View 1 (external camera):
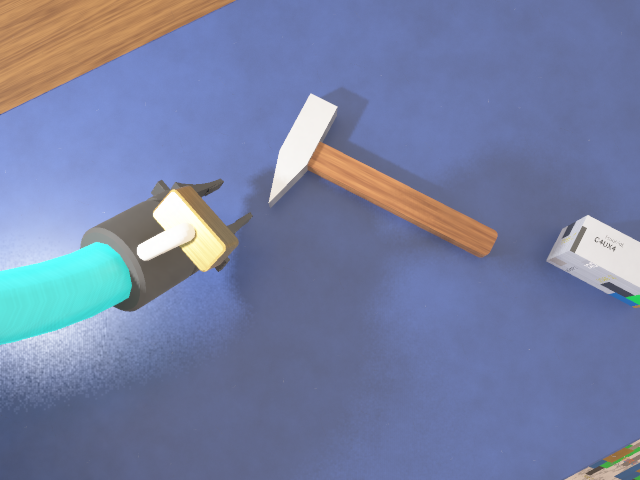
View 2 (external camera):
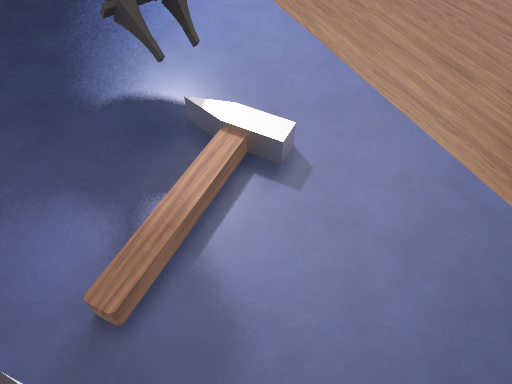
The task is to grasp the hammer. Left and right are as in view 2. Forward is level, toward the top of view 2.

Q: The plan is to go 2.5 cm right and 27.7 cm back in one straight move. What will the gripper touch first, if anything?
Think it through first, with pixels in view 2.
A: Path of the gripper's tip: [179, 51] to [163, 350]
Height above the table: 5.9 cm to 5.9 cm
Nothing is in the way.
Answer: Nothing
